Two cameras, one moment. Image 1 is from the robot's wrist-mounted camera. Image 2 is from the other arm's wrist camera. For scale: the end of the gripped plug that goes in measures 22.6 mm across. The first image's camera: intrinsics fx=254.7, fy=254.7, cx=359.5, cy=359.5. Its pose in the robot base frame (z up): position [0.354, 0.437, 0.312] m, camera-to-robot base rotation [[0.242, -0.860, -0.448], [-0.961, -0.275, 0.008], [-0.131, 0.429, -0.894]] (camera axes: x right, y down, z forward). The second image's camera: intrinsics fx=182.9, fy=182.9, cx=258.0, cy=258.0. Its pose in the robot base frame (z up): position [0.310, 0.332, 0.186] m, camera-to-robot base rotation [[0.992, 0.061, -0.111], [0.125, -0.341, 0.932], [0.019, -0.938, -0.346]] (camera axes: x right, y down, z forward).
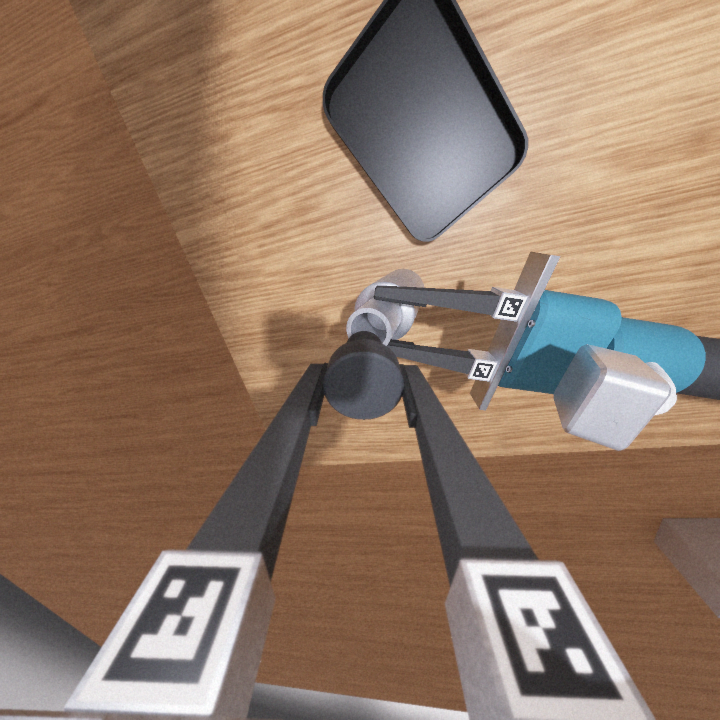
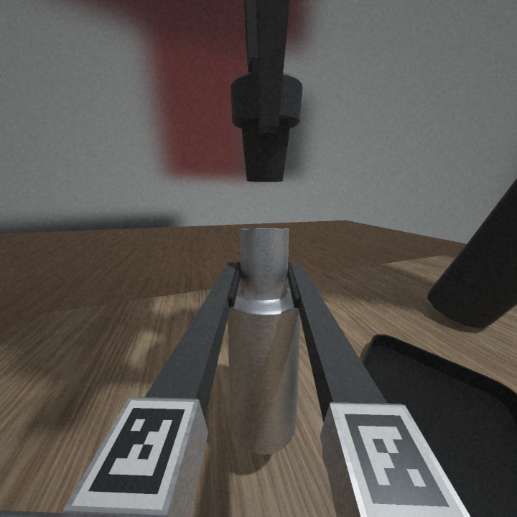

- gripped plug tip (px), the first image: (364, 348)
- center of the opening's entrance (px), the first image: (368, 331)
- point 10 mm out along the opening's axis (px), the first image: (363, 336)
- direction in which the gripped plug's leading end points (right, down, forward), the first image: [0.02, -0.46, 0.89]
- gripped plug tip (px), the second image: (264, 180)
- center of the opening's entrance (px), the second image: (264, 228)
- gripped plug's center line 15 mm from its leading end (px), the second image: (265, 148)
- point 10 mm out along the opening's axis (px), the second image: (264, 211)
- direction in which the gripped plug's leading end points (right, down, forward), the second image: [0.00, 0.89, 0.45]
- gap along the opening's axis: 25.6 mm
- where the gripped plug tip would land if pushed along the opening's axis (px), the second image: (264, 229)
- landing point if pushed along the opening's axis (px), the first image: (376, 332)
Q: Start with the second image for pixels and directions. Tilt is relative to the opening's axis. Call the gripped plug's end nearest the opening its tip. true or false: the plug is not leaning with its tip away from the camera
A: false
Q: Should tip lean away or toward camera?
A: toward
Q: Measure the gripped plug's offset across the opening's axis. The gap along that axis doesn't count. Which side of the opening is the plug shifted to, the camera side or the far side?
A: The camera side, 4.9 mm.
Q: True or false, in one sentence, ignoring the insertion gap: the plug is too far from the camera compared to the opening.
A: False, it is not too far from the camera.
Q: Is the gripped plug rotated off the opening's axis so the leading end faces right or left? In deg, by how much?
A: 0.9° left
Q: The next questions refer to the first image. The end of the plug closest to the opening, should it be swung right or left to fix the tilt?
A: It should be swung right.
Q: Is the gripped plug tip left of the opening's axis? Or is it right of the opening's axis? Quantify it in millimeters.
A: 4.9 mm right
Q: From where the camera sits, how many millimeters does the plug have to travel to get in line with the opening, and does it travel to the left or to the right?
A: 4.9 mm, to the left
